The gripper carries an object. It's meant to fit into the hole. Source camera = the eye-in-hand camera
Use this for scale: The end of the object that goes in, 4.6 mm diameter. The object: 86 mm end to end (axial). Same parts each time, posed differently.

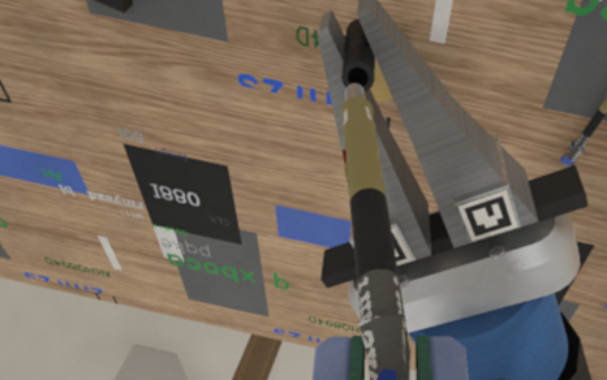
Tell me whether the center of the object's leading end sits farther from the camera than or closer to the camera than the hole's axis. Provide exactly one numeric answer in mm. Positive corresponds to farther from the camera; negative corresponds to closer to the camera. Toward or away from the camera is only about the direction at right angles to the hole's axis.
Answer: -3

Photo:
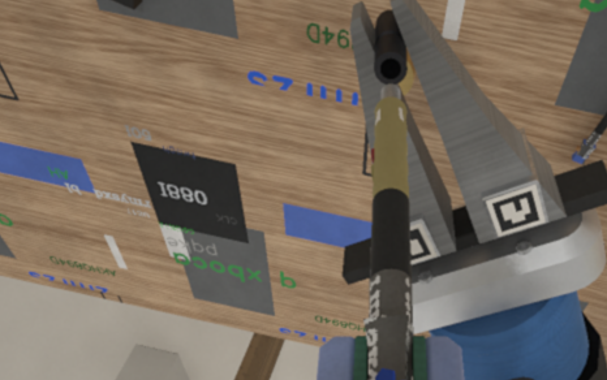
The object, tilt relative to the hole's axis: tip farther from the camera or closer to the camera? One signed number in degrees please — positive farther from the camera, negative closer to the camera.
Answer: 0
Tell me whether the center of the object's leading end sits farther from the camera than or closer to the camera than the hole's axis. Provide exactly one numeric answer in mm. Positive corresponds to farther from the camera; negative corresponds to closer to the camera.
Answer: 0
